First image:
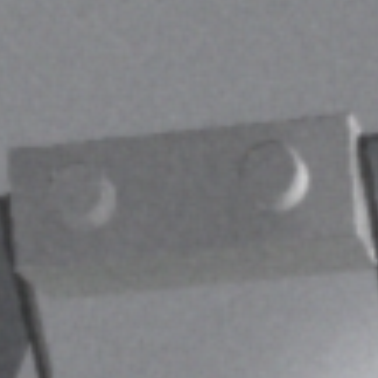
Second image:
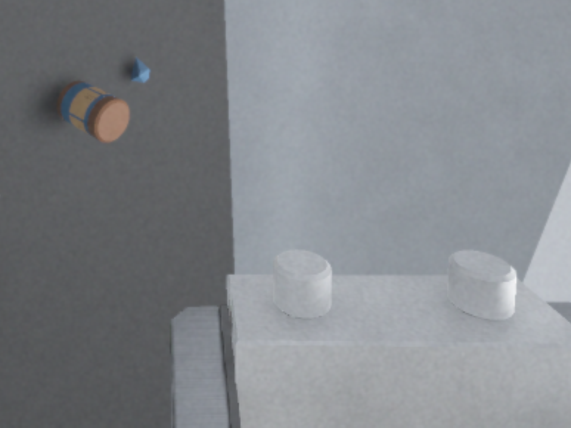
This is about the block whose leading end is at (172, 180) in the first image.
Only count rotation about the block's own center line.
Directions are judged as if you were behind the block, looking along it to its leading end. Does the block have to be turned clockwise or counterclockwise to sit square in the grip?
Clockwise
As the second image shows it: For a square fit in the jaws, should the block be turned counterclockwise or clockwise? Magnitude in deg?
4.0° counterclockwise
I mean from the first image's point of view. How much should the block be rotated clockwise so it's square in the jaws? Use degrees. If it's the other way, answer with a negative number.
-4.0
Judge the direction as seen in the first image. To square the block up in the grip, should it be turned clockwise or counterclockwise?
Counterclockwise
